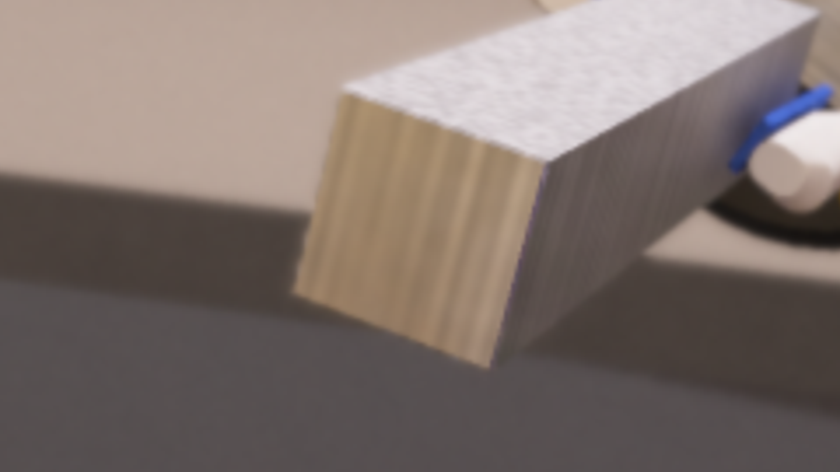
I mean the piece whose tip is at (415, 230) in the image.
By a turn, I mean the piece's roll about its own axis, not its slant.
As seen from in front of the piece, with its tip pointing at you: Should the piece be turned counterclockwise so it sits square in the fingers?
No
